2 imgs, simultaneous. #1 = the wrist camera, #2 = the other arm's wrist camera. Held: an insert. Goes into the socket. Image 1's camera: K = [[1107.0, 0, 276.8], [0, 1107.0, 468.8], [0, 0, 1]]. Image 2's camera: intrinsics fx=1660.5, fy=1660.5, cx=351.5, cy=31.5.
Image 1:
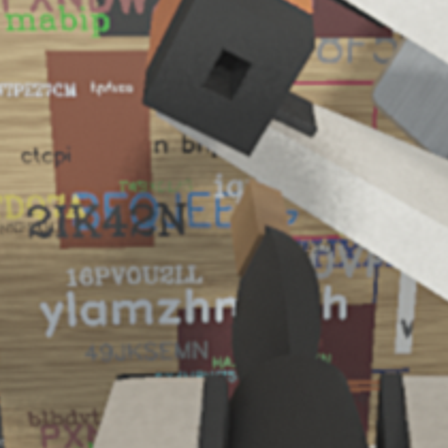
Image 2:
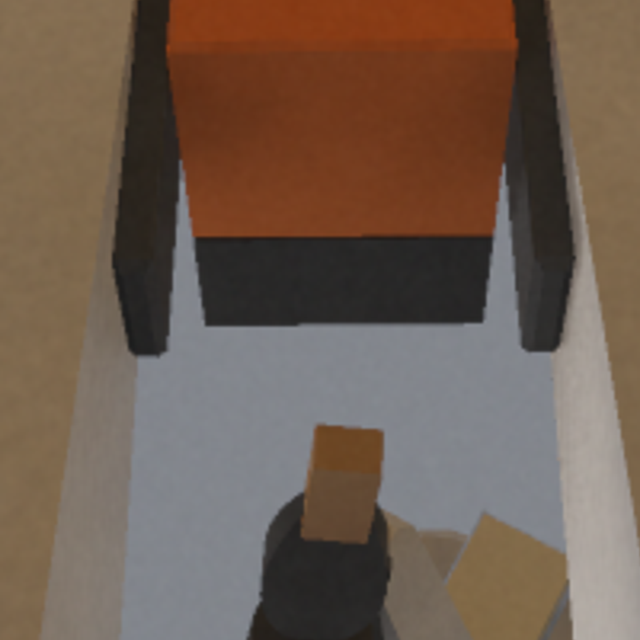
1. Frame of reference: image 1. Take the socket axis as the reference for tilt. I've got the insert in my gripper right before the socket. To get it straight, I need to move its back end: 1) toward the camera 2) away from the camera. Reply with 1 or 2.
2

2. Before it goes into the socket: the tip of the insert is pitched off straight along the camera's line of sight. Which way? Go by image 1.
Away from the lens

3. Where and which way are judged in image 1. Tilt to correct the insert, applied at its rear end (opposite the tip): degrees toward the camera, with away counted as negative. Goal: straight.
-4°

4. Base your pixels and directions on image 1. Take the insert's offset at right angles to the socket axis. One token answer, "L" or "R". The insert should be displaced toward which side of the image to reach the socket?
L

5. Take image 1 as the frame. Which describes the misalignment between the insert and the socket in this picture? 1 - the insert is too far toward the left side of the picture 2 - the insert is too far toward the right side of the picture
2

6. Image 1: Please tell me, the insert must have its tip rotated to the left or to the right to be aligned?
To the right.

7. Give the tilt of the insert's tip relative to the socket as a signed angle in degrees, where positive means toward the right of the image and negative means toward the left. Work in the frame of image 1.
-4°

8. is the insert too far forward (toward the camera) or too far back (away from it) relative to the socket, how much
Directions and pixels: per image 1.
too far back, 1.8 mm

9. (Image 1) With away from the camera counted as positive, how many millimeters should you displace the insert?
-1.8 mm

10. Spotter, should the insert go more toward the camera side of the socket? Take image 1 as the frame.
Yes
